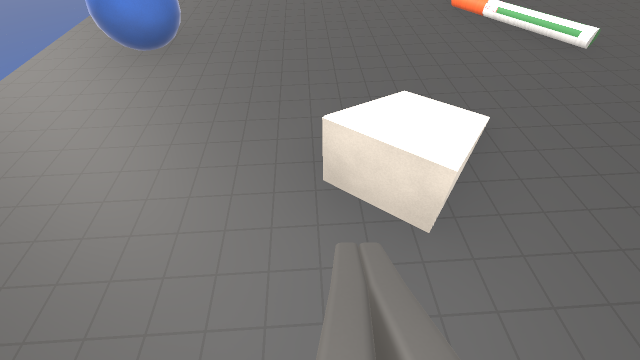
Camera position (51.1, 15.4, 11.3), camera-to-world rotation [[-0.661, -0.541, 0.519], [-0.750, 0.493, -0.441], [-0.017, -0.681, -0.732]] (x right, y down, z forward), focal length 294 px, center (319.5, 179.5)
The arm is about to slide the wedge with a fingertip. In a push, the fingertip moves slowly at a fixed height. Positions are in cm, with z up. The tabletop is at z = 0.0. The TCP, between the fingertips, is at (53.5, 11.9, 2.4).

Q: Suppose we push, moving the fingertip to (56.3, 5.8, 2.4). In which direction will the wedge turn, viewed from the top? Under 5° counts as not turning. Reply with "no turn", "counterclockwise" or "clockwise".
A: no turn

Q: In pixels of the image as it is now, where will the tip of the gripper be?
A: (404, 147)

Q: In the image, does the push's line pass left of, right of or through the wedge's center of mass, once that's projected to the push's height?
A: Through it
